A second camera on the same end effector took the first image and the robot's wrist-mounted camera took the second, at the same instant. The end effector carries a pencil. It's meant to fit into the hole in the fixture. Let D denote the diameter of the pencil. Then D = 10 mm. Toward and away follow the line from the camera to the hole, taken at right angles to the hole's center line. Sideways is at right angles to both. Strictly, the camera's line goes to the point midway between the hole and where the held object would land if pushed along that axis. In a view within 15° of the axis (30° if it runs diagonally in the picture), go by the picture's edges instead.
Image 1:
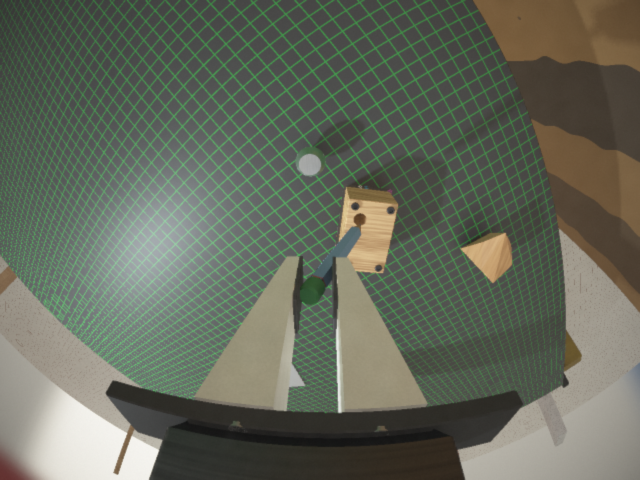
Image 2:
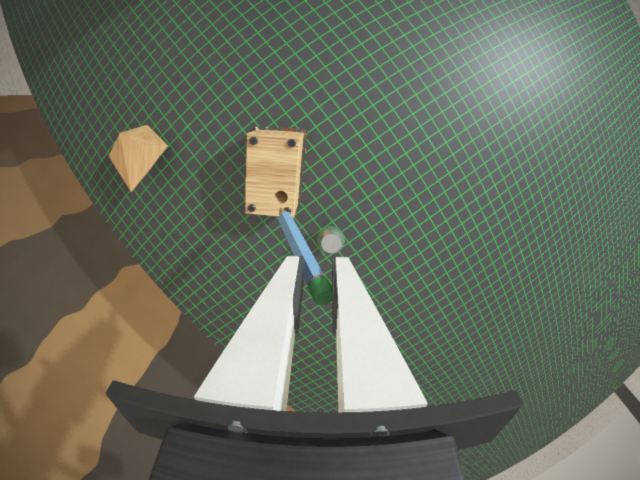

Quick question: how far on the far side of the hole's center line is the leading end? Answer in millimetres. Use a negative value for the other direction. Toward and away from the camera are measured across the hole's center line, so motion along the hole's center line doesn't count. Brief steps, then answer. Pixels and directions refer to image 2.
Image 2: leading end at (280, 207), hole at (281, 197)
Image 1: leading end at (360, 225), hole at (360, 219)
Let g be the gap along the axis, d the offset away from image 2's camera, and s the offset to the right in image 2
s ≈ 2.9 mm
In image 2 it looks 7.2 mm out along the axis: 0.33 g + 0.94 d - 0.02 s = 7.2
In image 1 it looks 3.9 mm out along the axis: 0.39 g - 0.66 d - 0.65 s = 3.9
Solving: g = 17.5 mm, d = 1.6 mm
=> +1.6
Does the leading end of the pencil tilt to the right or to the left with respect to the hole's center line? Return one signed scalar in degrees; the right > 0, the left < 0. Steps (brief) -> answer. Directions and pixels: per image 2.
Leading end at (280, 207)
50 mm back along its center line: (296, 241)
If it were straight, that would be at (267, 237)
The difference has a component of 28.2 px to the right
At about 1.76 px/mm, that's 28.2 / 1.76 = 16.0 mm
Its rear end leans asin(16.0 / 50) = 19° that way, so its leading end points to the left
=> -19
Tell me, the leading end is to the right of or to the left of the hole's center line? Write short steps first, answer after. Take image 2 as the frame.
Leading end at (280, 207), hole at (281, 197)
Gap along the axis ≈ 17.5 mm
Pushed straight in, it lands at (283, 200)
Its miss has a component of 3.7 px to the right
Scale that way ≈ 1.28 px/mm
Offset = 3.7 / 1.28 = 2.9 mm
=> Right
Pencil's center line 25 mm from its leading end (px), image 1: (351, 236)
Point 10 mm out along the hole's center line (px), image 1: (361, 224)
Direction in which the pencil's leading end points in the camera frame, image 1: [0.33, -0.35, 0.88]
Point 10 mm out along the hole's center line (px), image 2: (279, 201)
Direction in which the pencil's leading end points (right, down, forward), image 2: [-0.32, -0.47, 0.82]
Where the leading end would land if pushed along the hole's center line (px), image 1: (357, 216)
